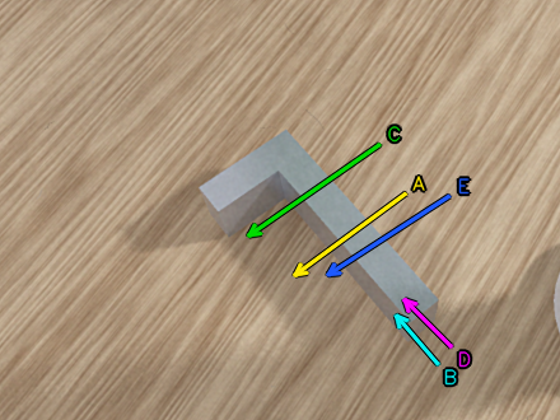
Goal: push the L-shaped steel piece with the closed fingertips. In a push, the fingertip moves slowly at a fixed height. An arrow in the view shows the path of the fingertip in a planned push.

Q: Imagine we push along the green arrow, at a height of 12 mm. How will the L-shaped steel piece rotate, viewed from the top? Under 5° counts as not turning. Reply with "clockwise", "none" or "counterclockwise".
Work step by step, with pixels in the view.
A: The push goes from (379, 145) to (249, 235).
In the view, it goes mostly left.
The center of mass is at (321, 223).
The push's line passes above the center of mass.
Pushing left, above the center of mass, turns it counterclockwise.
Answer: counterclockwise
